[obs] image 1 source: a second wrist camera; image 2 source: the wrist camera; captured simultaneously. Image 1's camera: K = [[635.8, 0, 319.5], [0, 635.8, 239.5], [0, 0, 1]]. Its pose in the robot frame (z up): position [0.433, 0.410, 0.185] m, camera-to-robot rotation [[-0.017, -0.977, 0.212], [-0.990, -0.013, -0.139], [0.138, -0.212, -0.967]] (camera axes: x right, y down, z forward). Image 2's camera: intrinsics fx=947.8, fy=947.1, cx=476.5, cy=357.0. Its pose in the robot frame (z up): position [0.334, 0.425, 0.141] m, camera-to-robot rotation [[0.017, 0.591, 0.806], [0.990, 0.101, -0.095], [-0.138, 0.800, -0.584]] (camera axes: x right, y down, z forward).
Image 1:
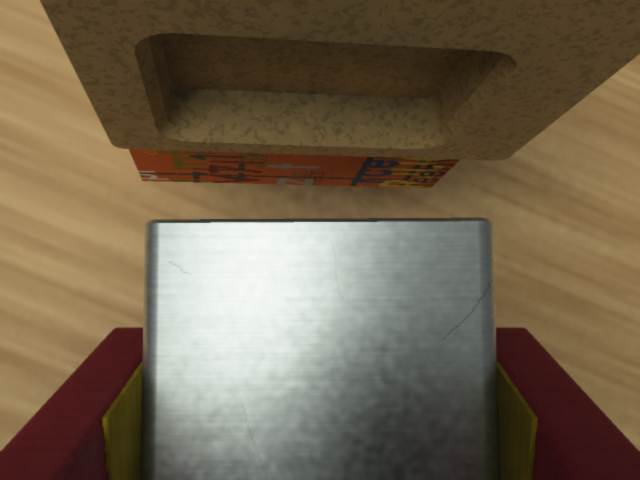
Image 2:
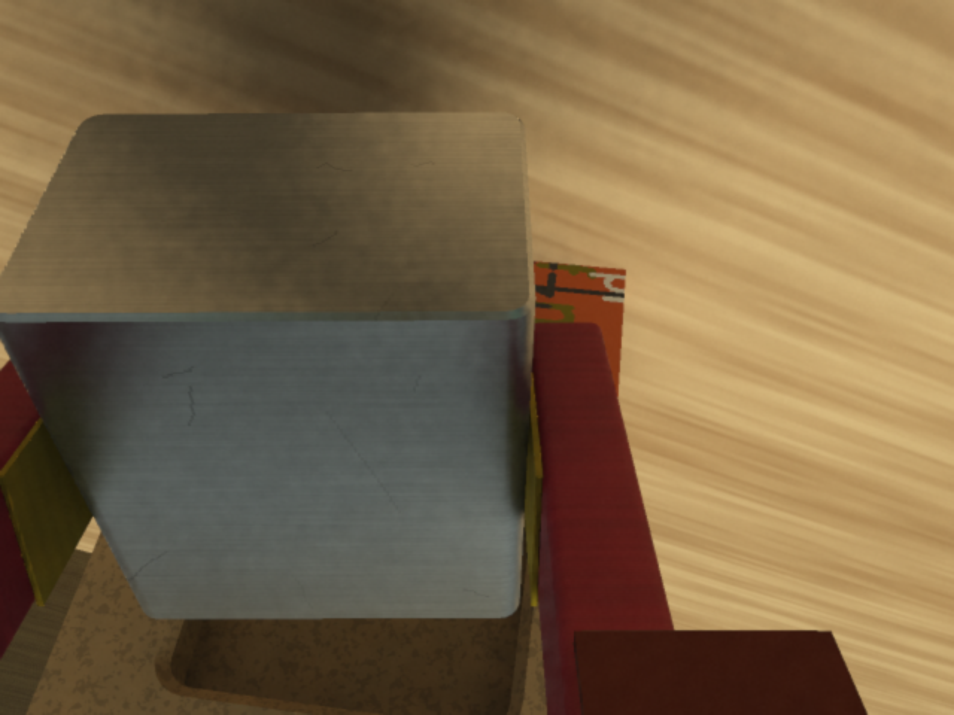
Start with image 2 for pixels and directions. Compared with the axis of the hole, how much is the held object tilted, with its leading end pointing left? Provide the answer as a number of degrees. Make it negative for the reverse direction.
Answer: 3
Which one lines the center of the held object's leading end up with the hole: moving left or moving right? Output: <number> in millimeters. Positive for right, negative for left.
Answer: -1.1
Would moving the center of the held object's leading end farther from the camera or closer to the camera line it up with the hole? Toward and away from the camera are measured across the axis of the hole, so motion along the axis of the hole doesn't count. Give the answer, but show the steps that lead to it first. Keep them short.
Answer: Image 2: leading end at (341, 513), hole at (356, 587)
Image 1: leading end at (319, 230), hole at (318, 103)
Let g be the gap along the axis, d the offset away from image 2's camera, and s the offset to the right in image 2
s ≈ 1.1 mm
In image 2 it looks 10.7 mm out along the axis: 0.41 g + 0.91 d - 0.01 s = 10.7
In image 1 it looks 20.8 mm out along the axis: 0.91 g + 0.39 d + 0.14 s = 20.8
Solving: g = 21.9 mm, d = 1.9 mm
=> Closer
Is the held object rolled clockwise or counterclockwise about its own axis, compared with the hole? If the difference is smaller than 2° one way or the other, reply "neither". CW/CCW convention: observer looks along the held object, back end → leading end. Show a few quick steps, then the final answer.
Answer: Across its leading end, its midline runs from (171, 513) to (512, 512)
Matched to the hole, that would run from (177, 494) to (511, 532)
So it's rolled about 8° counterclockwise
=> Counterclockwise
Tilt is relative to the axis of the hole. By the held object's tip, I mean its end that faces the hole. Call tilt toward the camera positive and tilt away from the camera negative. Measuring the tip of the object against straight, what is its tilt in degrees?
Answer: +7°
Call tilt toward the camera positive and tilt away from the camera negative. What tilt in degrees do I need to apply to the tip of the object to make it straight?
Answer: -7°
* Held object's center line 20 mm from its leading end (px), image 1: (319, 350)
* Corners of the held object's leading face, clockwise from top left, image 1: (145, 219), (492, 217), (446, 238), (191, 239)
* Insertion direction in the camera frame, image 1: [-0.02, -0.98, 0.21]
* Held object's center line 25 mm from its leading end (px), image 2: (319, 399)
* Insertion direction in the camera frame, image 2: [0.02, 0.59, 0.81]
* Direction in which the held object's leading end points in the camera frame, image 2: [0.01, 0.69, 0.72]
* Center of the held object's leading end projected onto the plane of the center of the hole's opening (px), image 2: (359, 574)
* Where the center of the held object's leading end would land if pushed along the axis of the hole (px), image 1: (316, 108)
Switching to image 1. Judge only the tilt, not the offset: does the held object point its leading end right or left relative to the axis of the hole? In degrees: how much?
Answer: 1° right
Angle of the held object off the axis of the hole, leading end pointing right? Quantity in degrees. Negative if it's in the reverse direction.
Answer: 1
